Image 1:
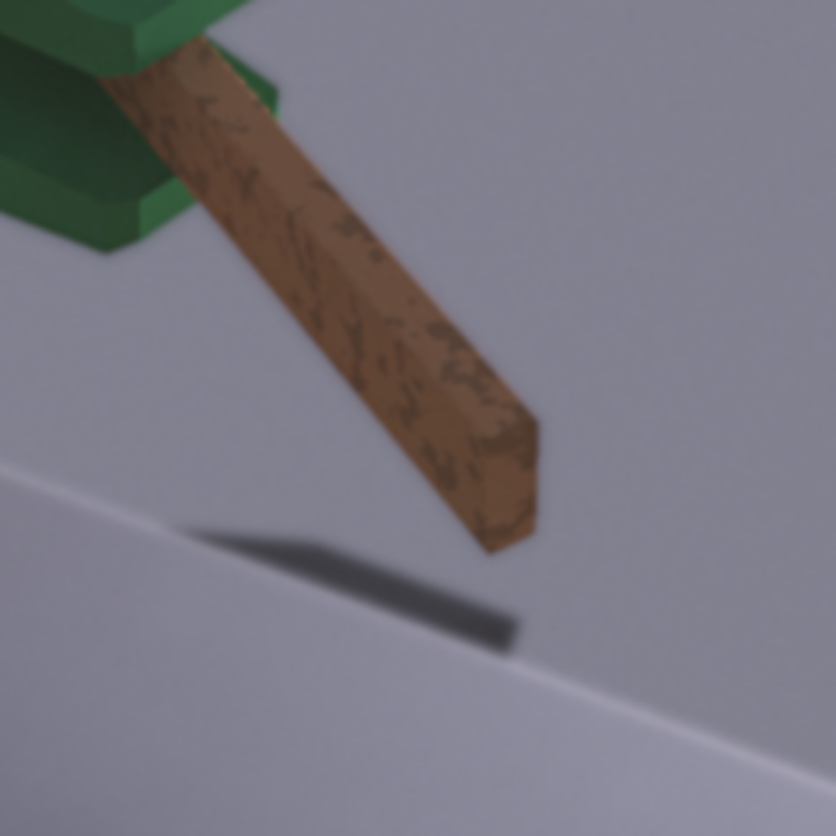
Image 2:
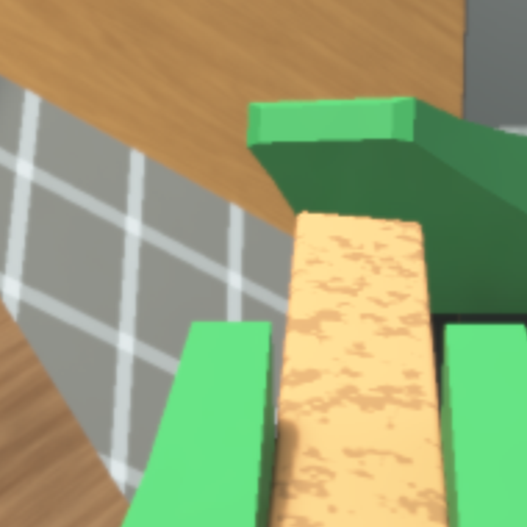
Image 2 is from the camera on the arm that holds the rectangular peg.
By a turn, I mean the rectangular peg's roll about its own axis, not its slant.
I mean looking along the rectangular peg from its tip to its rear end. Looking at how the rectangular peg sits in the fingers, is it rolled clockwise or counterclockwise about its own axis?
Counterclockwise

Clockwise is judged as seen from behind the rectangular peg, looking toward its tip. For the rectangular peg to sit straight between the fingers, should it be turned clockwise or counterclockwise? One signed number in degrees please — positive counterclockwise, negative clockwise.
4.9

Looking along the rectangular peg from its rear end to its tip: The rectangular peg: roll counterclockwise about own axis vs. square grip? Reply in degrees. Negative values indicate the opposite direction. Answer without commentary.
-4.9

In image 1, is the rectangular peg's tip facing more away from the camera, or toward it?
Toward

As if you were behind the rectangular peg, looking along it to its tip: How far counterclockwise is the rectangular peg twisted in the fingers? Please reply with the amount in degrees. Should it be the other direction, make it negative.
-4.9
